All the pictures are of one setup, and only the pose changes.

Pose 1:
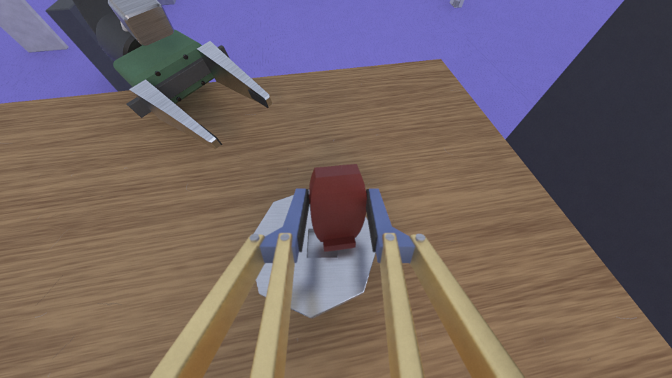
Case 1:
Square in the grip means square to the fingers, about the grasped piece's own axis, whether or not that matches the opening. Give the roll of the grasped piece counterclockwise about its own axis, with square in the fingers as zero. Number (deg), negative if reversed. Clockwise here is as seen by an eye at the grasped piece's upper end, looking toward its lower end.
9.0
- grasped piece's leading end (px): (337, 239)
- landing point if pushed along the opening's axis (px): (337, 242)
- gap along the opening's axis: 5.1 mm

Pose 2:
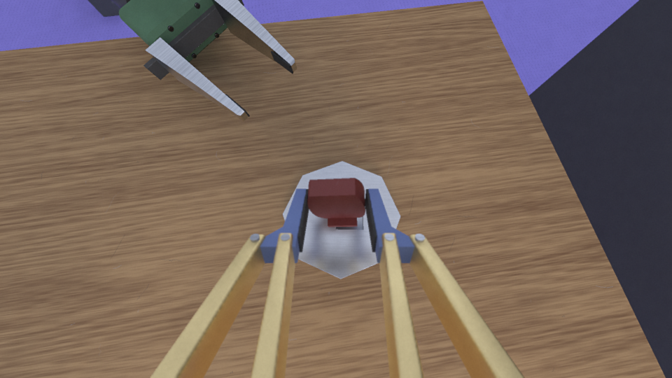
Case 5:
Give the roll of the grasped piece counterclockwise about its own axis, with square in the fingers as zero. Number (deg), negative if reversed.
-0.1
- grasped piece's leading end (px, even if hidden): (343, 213)
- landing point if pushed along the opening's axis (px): (342, 216)
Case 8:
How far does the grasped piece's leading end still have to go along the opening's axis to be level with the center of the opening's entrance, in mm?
Can't tell exactly from nearly end-on: probably 0 to 21 mm. A side view would help.

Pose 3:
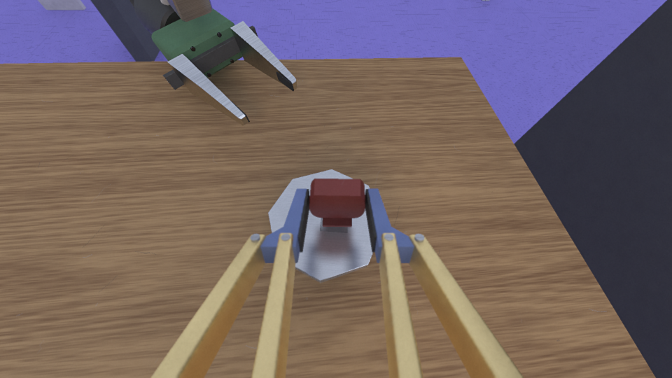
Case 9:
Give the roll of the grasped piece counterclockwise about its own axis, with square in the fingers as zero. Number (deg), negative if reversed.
-0.9
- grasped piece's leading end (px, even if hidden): (337, 213)
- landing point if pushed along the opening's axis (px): (336, 219)
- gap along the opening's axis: 12.9 mm
